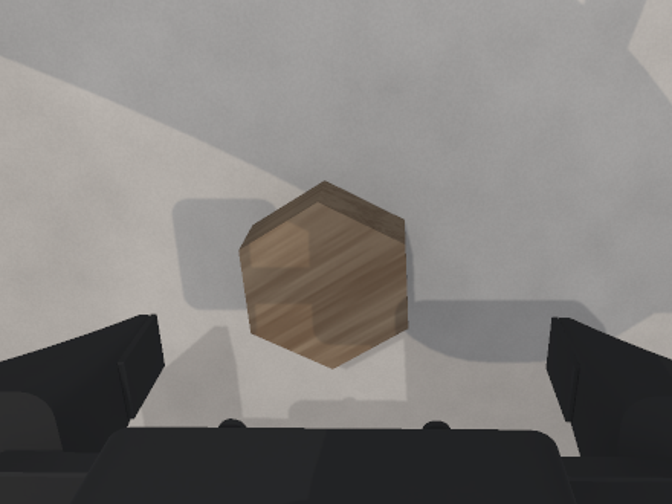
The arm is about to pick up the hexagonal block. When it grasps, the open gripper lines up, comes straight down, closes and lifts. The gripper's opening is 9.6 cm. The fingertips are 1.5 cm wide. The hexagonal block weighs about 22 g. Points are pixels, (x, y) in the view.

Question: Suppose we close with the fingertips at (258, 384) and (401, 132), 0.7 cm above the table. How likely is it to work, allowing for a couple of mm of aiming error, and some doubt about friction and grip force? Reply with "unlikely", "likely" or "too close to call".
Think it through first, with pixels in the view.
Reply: Way in: clear.
The fingers overlap it by 1.2 cm from their tips.
Width at the pads: 4.6 cm
Once gripped, the pads press on it head-on.
Weight: about 22 g
Center of mass: (328, 275), 0.2 cm horizontally from the middle of where it's gripped
The pads can hold that.
Answer: likely
